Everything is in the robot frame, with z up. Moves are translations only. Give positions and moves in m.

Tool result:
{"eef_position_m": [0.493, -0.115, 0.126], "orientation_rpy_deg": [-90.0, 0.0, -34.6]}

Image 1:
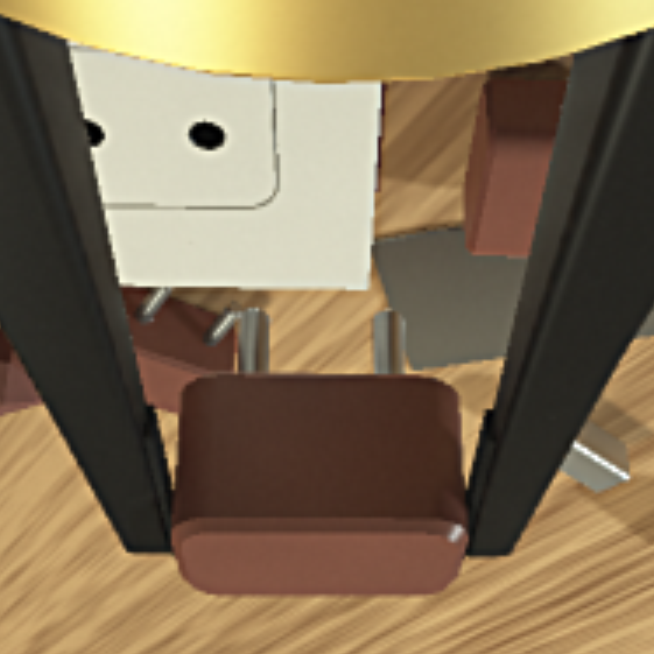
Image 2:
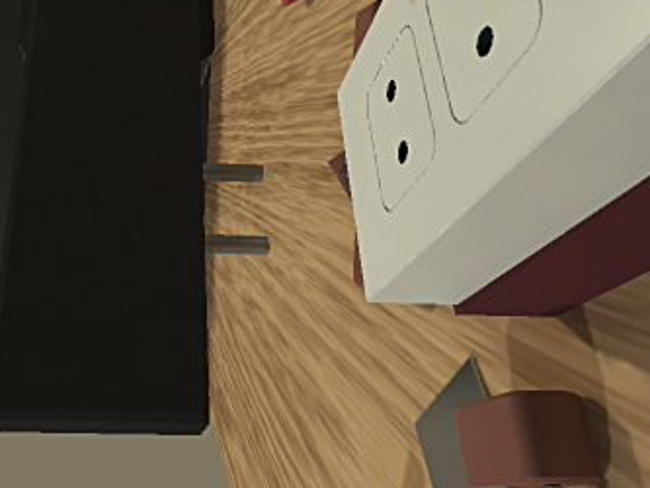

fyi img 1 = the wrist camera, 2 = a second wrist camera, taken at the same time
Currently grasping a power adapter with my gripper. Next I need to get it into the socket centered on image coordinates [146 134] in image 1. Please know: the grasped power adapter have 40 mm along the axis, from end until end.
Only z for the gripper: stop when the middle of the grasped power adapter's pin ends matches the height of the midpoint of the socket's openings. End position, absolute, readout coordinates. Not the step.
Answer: [0.493, -0.115, 0.090]

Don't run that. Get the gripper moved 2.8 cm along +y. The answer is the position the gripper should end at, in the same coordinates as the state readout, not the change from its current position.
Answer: [0.493, -0.087, 0.126]
